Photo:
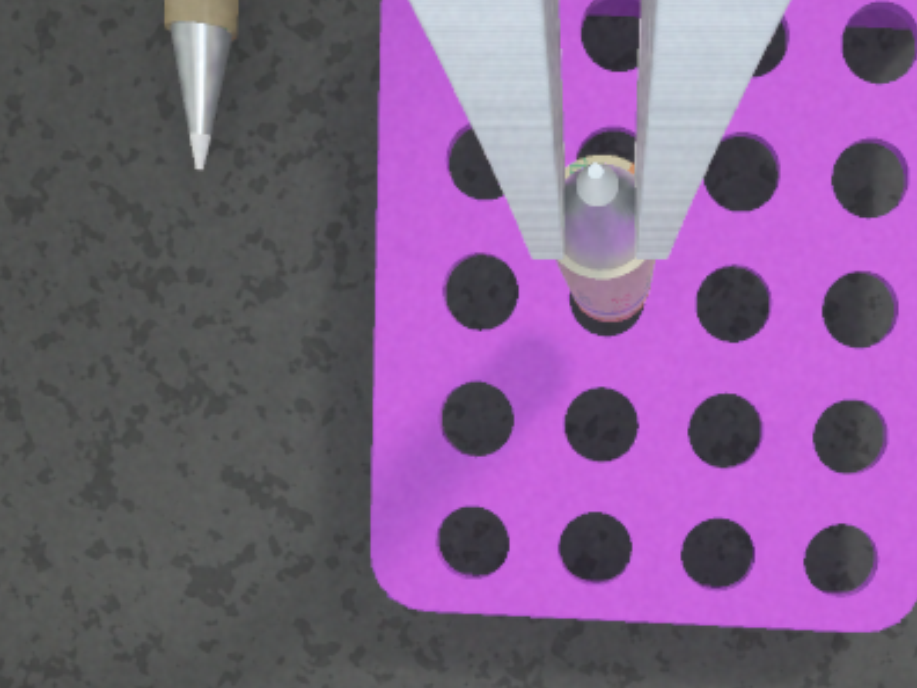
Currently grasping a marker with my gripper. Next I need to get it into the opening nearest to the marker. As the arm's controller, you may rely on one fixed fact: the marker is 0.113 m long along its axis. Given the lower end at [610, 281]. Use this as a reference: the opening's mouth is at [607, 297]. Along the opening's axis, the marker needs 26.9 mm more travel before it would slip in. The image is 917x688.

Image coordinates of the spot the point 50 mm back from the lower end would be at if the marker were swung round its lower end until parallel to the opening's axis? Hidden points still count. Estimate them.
[608, 252]
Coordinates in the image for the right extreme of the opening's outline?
[645, 297]
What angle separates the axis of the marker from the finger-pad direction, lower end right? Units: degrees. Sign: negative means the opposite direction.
1
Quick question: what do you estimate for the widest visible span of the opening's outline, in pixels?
78 px
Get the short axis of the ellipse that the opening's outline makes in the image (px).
76 px
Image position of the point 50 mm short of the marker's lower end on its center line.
[606, 248]
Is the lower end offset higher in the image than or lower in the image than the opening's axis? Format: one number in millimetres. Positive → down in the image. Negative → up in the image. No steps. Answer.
-1
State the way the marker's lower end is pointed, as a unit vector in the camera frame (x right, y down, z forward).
[0.02, -0.13, 0.99]
